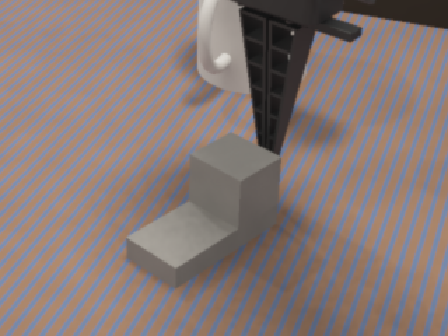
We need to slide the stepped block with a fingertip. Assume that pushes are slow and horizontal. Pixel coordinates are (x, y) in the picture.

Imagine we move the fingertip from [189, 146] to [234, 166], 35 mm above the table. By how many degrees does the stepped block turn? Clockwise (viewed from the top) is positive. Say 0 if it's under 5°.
19

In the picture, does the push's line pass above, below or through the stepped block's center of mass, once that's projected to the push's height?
Above it

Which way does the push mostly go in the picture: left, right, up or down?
right
